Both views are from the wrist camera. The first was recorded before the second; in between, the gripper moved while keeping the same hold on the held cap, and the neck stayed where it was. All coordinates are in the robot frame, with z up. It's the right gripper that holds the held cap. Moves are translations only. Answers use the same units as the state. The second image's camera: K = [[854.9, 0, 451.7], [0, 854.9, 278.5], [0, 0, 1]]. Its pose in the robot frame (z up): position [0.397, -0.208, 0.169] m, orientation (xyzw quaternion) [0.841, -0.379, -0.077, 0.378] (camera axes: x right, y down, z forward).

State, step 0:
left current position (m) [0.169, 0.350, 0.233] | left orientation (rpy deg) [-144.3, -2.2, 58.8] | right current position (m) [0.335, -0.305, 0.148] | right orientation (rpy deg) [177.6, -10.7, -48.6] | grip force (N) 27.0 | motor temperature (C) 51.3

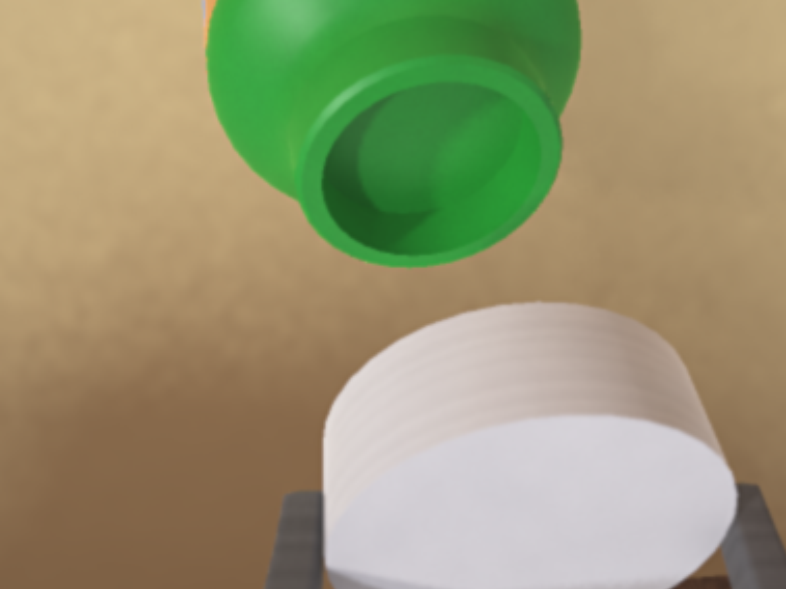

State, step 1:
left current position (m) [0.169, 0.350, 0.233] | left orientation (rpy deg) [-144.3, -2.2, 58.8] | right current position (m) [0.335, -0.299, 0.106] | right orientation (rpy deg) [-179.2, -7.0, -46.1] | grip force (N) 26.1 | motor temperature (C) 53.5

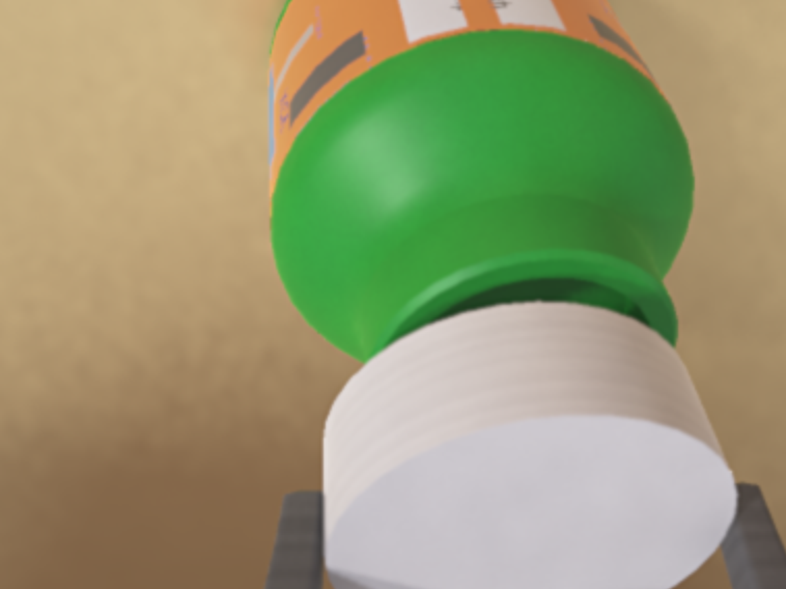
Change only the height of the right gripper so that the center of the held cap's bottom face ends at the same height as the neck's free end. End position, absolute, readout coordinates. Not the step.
[0.335, -0.299, 0.096]
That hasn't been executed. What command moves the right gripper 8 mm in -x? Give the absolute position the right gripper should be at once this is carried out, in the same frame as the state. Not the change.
[0.327, -0.299, 0.106]
